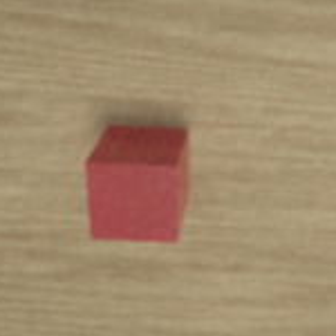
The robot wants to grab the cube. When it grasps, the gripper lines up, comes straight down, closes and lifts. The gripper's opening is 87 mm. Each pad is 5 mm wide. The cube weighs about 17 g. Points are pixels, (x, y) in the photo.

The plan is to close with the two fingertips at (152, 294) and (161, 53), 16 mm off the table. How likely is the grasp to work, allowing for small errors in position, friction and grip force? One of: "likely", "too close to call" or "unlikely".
likely
